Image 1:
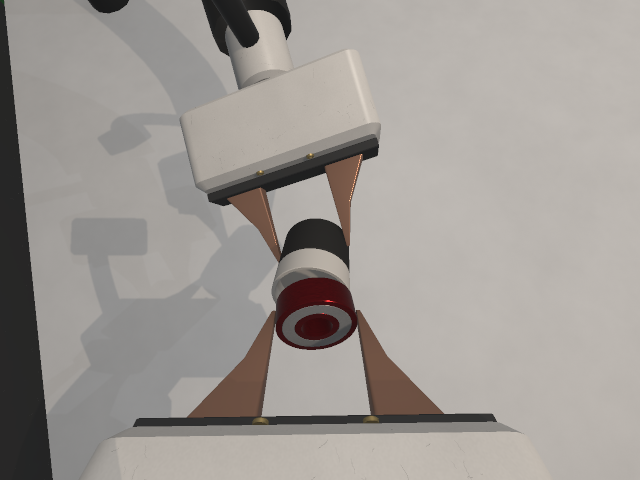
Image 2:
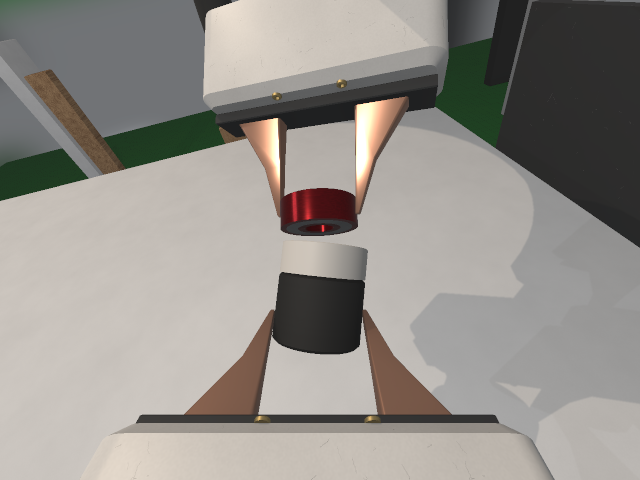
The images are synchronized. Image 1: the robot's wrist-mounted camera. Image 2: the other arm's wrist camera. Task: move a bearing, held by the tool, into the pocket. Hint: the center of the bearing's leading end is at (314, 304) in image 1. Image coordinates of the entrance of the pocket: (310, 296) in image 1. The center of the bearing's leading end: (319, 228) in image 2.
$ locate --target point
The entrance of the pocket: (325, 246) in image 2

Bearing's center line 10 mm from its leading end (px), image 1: (316, 319)
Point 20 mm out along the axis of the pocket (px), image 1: (306, 325)
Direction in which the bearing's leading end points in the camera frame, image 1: [-0.10, -0.62, 0.78]
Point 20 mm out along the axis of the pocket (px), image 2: (329, 209)
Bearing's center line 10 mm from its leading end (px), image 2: (318, 210)
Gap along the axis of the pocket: 8.9 mm
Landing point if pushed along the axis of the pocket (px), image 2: (317, 244)
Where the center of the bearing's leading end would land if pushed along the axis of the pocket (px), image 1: (315, 291)

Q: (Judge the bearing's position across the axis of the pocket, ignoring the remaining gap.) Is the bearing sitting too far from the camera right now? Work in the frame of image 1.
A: No

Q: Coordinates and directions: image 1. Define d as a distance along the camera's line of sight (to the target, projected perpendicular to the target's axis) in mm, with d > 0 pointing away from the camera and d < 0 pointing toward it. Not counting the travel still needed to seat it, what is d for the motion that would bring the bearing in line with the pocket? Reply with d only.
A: 4.2

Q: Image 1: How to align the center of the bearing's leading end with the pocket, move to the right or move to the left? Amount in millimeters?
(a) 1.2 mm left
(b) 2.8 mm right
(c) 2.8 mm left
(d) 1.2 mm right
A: c

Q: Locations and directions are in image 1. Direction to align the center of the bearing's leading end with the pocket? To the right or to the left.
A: Left

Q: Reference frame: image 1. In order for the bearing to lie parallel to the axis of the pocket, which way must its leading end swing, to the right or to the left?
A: Right

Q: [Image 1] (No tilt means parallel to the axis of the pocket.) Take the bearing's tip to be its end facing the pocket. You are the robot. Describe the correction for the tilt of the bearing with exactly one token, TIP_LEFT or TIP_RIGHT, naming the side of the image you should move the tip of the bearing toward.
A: TIP_RIGHT

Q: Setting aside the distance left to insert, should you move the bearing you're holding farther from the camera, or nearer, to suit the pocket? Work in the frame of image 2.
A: Farther

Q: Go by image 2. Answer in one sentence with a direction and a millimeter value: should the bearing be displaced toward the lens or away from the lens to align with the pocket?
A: It should be displaced 2.7 mm away from the lens.
